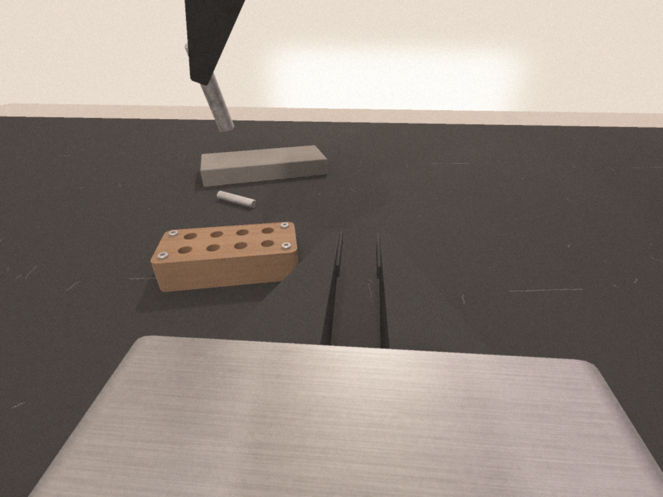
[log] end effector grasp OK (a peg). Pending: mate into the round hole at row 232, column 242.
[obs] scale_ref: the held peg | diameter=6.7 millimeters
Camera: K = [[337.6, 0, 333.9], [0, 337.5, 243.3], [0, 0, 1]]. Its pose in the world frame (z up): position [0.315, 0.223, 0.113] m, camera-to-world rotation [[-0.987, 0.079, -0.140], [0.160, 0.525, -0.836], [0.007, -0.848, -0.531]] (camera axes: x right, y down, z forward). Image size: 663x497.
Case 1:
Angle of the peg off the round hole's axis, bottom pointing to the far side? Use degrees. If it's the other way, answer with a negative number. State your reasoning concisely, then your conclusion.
If it were straight, the peg would be seen about 77° from end-on
It's seen about 67° from end-on
Its back end leans 77 - 67 = 10° to the near side, so its bottom points to the far side
=> 10

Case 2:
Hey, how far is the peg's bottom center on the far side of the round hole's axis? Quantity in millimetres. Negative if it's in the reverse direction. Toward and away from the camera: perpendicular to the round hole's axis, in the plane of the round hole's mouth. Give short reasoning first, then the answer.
Bottom at [227, 129], round hole at [242, 232]
Gap along the axis ≈ 58.6 mm
Pushed straight in, it lands at [244, 242]
Its miss has a component of 10.0 px to the near side
Scale that way ≈ 0.91 px/mm
Offset = 10.0 / 0.91 = 11.0 mm
=> -11.0

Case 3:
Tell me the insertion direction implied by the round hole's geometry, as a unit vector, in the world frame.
[0.00, 0.00, -1.00]

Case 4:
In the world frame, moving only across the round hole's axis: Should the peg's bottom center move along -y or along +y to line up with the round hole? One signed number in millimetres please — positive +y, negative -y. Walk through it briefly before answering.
Move right ≈ -0.5 mm, along [-0.99, -0.14, 0.00]
Move to the far side ≈ 10.9 mm, along [0.14, -0.99, 0.00]
y: -0.5 × -0.14 + 10.9 × -0.99 = -10.7 mm
=> -10.7

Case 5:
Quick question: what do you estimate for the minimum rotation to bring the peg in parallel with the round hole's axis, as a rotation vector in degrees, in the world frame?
[13, -11, 0]

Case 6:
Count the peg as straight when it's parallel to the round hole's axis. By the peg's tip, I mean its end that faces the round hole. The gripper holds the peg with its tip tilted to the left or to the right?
The tip is tilted to the right.

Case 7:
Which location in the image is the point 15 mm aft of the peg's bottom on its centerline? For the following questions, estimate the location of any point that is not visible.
[213, 95]

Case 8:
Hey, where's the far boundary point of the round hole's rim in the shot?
[242, 229]

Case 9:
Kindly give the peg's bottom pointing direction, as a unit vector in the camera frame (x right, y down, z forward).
[0.14, 0.68, 0.72]

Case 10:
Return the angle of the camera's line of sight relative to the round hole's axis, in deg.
61°

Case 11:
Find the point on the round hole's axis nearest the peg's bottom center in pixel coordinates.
[225, 124]

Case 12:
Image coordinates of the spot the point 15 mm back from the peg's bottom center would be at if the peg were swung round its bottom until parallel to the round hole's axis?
[221, 92]
